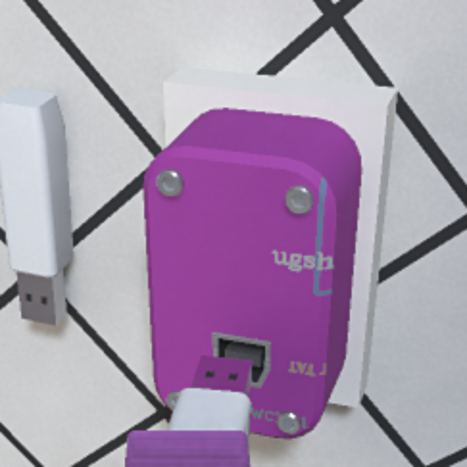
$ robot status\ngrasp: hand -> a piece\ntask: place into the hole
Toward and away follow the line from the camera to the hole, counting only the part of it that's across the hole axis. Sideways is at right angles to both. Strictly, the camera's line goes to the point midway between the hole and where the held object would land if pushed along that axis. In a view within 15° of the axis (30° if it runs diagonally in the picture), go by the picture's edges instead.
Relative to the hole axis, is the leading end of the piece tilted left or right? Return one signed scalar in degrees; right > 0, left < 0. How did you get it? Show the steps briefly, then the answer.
Leading end at (226, 377)
10 mm back along its center line: (216, 411)
If it were straight, that would be at (205, 412)
The difference has a component of 9.3 px right
At about 6.7 px/mm, that's 9.3 / 6.7 = 1.4 mm
Its tail end leans asin(1.4 / 10) = 8° that way, so its leading end points left
Final answer: -8
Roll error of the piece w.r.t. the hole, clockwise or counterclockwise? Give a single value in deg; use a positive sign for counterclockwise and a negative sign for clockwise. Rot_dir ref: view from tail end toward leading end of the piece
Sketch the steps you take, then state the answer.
Across its leading end, its midline runs from (201, 374) to (251, 379)
Matched to the hole, that would run from (201, 375) to (251, 379)
So it's rolled about 1° clockwise
Final answer: -1
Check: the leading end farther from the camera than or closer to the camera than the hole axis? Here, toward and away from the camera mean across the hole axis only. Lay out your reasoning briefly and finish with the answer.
Leading end at (226, 377), hole at (241, 360)
Gap along the axis ≈ 14.4 mm
Pushed straight in, it lands at (253, 332)
Its miss has a component of 30.8 px closer to the camera
Scale that way ≈ 4.81 px/mm
Offset = 30.8 / 4.81 = 6.4 mm
Final answer: Closer
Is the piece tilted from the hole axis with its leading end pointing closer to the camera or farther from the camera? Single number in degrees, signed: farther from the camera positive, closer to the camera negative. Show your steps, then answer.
Leading end at (226, 377)
10 mm back along its center line: (216, 411)
If it were straight, that would be at (205, 412)
The difference has a component of 5.6 px closer to the camera
At about 5.15 px/mm, that's 5.6 / 5.15 = 1.1 mm
Its tail end leans asin(1.1 / 10) = 6° that way, so its leading end points farther from the camera
Final answer: +6
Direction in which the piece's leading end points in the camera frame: [0.15, -0.57, 0.81]
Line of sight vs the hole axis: 36 degrees
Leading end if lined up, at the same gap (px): (214, 406)
